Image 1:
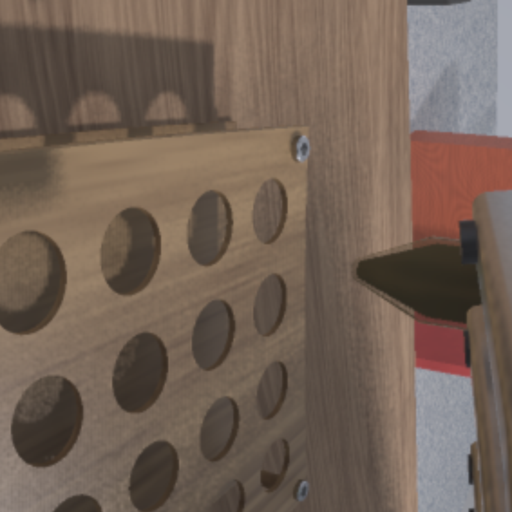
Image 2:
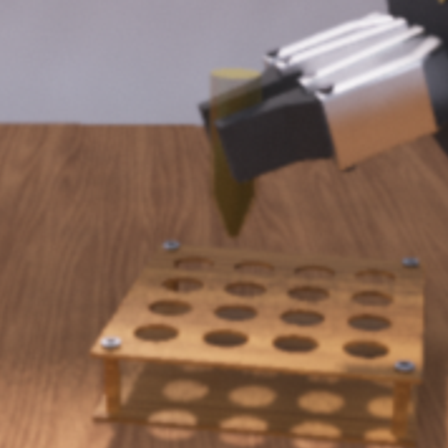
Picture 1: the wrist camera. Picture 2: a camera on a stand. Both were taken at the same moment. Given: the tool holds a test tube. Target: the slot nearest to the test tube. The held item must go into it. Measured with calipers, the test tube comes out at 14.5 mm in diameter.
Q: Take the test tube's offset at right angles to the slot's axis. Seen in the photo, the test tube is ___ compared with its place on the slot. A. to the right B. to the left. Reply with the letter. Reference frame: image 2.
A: A
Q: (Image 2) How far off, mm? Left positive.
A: -2.0 mm
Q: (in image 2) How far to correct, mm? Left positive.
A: 2.0 mm
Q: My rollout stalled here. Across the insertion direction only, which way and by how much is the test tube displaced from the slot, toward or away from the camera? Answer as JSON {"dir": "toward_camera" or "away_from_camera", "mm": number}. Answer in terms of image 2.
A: {"dir": "away_from_camera", "mm": 2.7}
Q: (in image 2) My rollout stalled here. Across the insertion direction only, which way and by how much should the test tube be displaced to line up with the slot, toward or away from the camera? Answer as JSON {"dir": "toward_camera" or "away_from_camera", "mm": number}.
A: {"dir": "toward_camera", "mm": 2.7}
